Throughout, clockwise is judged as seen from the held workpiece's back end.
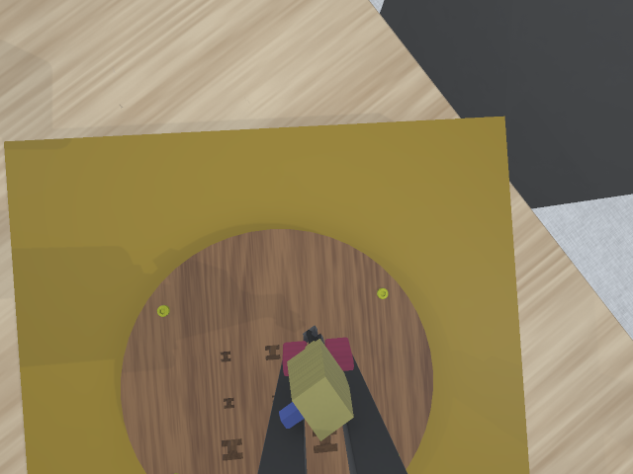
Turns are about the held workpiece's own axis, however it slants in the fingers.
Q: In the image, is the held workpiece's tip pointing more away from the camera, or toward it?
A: Away
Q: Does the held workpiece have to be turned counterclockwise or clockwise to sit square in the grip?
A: Clockwise
